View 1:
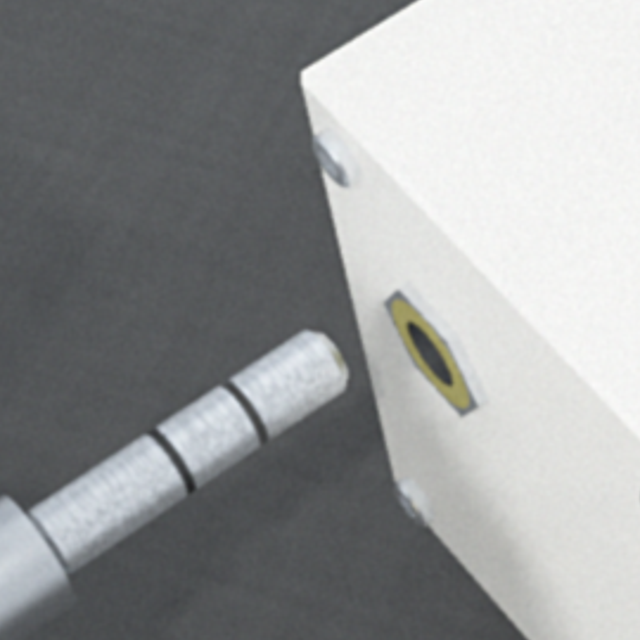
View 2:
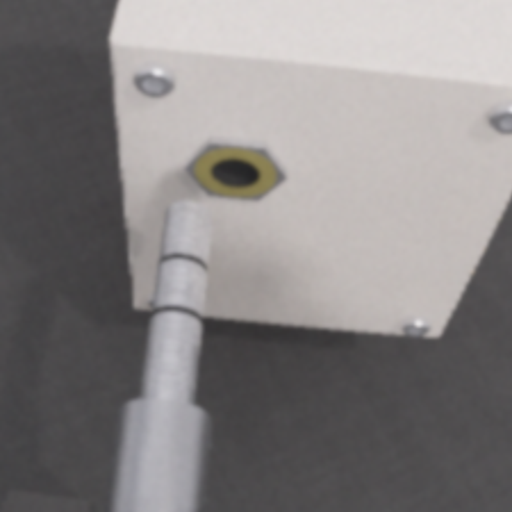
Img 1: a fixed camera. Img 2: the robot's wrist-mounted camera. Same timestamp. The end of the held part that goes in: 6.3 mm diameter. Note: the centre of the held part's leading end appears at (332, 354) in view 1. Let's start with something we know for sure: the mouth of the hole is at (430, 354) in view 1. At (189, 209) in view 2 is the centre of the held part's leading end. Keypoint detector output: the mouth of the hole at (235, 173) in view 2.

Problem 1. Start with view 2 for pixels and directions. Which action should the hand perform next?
Move the held part 5.6 mm right. Then push it straight in.
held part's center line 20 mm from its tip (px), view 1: (140, 482)
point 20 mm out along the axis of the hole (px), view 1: (239, 481)
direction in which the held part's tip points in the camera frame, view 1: [0.75, -0.52, 0.40]
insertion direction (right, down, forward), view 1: [0.77, -0.52, 0.37]
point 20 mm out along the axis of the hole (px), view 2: (221, 301)
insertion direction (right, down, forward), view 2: [0.08, -0.80, 0.60]
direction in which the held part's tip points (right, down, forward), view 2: [0.06, -0.78, 0.62]
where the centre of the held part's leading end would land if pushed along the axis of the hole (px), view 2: (195, 169)
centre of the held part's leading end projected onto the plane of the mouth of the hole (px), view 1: (393, 314)
